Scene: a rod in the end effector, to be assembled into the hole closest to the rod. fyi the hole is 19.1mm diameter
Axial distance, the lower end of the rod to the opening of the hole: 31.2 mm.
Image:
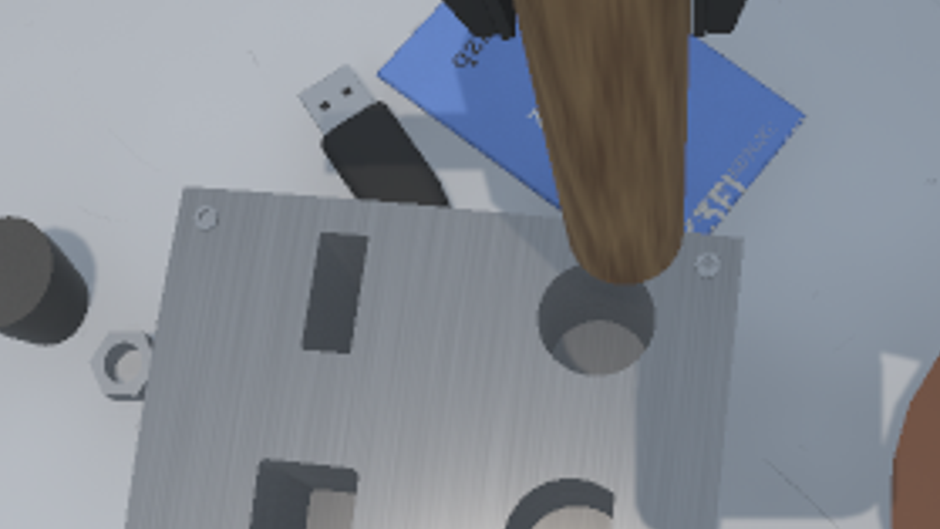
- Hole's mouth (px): [596, 318]
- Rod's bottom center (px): [625, 229]
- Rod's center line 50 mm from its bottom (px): [610, 78]
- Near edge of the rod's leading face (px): [626, 285]
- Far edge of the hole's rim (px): [595, 261]
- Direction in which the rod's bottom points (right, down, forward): [-0.01, 0.15, 0.99]
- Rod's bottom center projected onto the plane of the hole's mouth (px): [624, 290]

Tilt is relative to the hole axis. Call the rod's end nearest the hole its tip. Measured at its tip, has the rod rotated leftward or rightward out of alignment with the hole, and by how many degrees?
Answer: Rightward, 2°

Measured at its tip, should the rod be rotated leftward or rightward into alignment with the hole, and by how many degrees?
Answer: Leftward, 2°

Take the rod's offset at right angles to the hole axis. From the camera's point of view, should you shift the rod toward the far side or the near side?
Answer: The near side

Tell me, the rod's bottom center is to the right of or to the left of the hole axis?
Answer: Right

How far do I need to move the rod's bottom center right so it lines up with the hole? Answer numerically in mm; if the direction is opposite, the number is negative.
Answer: -4.5
